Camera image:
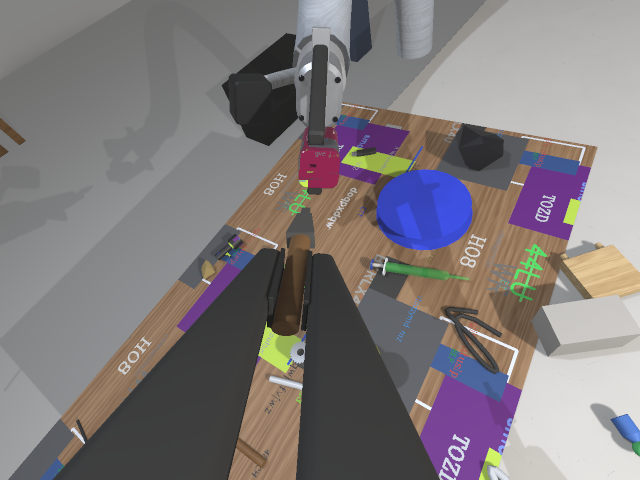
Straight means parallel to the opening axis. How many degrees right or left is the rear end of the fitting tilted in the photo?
2° left.
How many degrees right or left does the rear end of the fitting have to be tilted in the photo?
2° right.
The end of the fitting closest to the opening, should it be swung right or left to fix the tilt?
It should be swung left.
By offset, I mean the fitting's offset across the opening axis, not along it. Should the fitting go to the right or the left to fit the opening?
It should go to the right.
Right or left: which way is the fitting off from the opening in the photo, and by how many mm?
Left, 1 mm
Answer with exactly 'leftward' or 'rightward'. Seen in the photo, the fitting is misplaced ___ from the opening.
leftward
